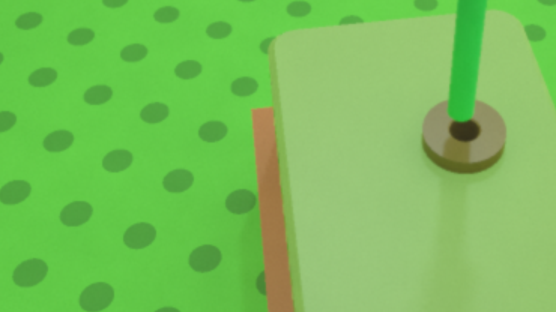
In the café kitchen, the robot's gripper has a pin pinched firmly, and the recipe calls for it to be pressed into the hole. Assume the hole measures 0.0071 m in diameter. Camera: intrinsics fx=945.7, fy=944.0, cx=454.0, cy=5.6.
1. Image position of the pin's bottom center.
[460, 111]

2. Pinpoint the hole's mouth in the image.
[464, 129]

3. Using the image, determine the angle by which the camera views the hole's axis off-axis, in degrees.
41

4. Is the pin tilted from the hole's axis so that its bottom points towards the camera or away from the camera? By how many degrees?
0°

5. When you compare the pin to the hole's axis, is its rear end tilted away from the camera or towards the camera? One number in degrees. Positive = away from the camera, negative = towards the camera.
0

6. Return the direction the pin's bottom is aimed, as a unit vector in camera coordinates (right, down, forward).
[-0.07, 0.74, 0.67]

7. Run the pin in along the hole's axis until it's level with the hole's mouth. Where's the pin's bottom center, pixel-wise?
[458, 130]

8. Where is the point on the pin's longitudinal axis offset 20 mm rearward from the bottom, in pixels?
[467, 48]

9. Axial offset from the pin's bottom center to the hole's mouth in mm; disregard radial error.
6.6 mm

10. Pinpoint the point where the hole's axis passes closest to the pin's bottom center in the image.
[466, 110]
